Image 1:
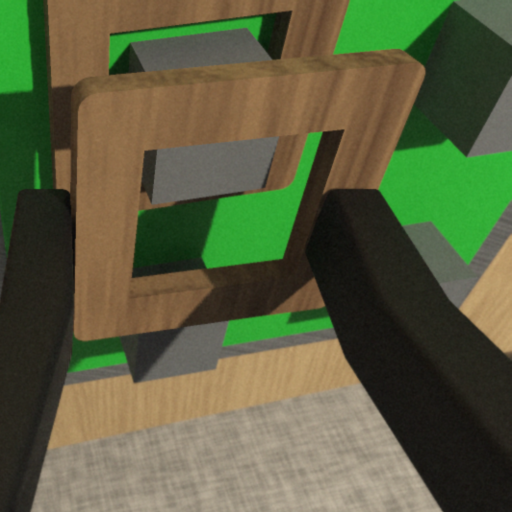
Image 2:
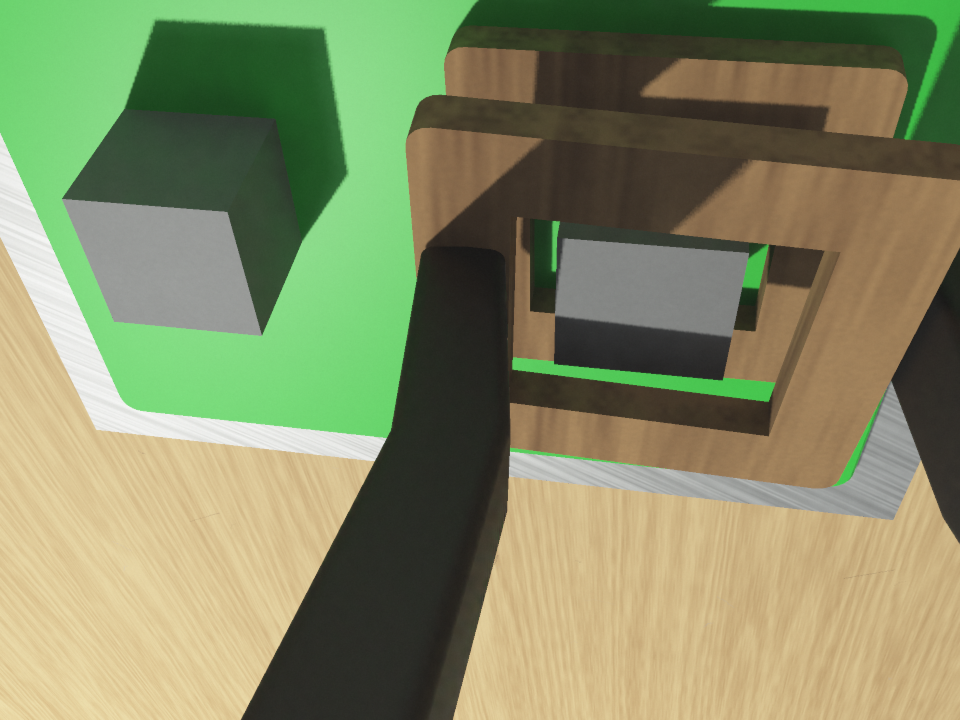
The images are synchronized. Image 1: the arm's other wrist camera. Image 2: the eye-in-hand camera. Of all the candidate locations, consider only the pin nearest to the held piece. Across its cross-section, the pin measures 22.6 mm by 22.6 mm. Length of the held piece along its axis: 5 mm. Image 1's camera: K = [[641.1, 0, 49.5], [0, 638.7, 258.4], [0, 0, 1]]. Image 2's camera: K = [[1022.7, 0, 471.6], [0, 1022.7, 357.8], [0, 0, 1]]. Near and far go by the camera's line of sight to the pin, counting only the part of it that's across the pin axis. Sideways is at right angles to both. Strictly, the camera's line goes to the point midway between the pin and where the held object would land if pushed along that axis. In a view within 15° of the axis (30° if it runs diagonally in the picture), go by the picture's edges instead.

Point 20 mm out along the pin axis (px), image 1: (261, 226)

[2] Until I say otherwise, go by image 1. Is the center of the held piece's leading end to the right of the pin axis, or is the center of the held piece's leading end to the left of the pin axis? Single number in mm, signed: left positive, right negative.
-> 4.5

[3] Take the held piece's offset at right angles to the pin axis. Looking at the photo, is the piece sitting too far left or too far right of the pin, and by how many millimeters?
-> Too far left, 4.5 mm

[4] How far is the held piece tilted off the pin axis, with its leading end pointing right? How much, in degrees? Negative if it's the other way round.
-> -2.3

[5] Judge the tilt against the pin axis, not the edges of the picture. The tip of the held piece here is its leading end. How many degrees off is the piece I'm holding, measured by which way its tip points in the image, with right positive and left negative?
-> -2.3°
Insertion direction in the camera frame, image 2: [0.17, -0.73, 0.66]
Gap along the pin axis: 5.7 mm

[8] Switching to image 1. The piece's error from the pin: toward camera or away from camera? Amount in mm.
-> Away from camera, 6.2 mm.
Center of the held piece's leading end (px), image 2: (654, 301)
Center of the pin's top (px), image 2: (644, 312)
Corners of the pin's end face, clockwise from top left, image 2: (556, 237), (749, 253), (722, 380), (553, 364)
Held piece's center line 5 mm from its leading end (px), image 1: (227, 219)

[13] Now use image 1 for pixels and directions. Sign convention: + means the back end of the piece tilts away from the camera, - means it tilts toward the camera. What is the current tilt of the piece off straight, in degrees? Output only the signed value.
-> -4.0

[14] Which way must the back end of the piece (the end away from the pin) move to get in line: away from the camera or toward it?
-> Away from the camera

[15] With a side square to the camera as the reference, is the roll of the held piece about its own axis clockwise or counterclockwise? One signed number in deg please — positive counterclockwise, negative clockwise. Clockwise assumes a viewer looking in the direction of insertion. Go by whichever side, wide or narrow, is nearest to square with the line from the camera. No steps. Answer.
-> -31.8
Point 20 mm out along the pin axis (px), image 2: (634, 436)
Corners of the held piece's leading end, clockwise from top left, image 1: (71, 77), (410, 46), (317, 288), (68, 322)
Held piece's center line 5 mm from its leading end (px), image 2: (652, 334)
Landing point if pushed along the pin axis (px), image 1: (206, 182)
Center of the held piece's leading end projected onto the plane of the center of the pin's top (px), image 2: (657, 268)

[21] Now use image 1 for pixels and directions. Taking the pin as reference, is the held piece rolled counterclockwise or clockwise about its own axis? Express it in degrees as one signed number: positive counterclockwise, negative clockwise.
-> -2.5
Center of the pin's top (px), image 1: (217, 149)
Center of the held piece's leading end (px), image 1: (217, 202)

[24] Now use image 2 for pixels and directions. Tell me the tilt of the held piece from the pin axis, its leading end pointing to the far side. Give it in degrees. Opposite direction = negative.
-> -4.6
